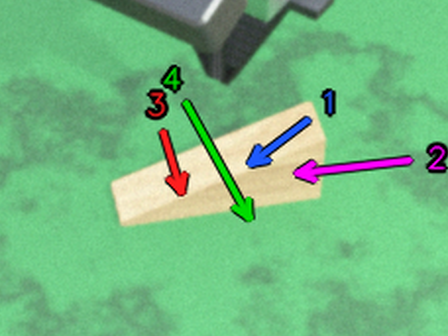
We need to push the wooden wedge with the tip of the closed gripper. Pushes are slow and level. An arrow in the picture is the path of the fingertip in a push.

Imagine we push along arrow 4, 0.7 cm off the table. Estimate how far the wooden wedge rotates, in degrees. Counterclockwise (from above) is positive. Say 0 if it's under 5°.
38
